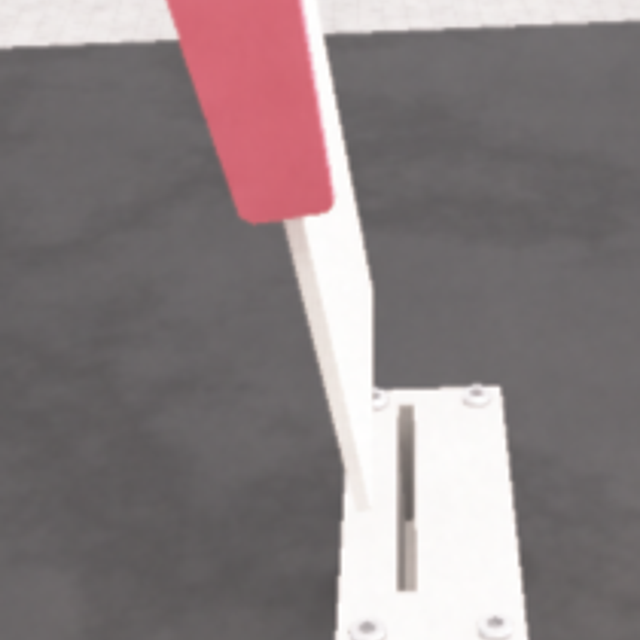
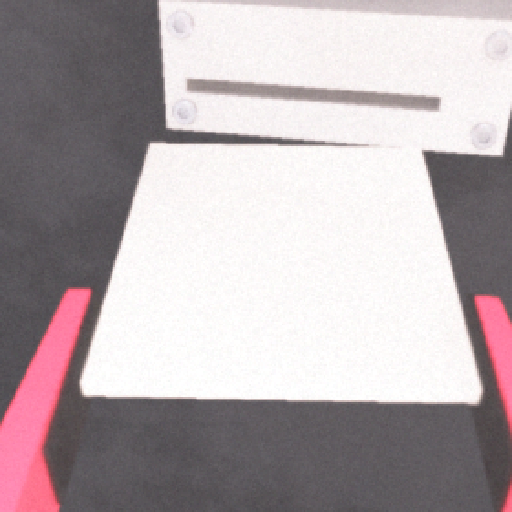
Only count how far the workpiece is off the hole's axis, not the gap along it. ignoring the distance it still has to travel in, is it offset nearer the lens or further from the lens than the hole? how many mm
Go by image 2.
further from the lens, 7.6 mm

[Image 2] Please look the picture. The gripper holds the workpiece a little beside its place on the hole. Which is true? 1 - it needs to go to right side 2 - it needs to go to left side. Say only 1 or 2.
1

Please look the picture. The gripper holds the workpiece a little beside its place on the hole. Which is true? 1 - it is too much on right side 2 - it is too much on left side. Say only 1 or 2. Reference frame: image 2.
2

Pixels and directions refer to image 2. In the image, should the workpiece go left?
No

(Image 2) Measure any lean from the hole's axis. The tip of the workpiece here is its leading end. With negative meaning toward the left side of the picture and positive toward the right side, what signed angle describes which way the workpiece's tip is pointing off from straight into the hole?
-10°

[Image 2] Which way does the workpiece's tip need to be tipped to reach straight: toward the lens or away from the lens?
Away from the lens, by 2°.
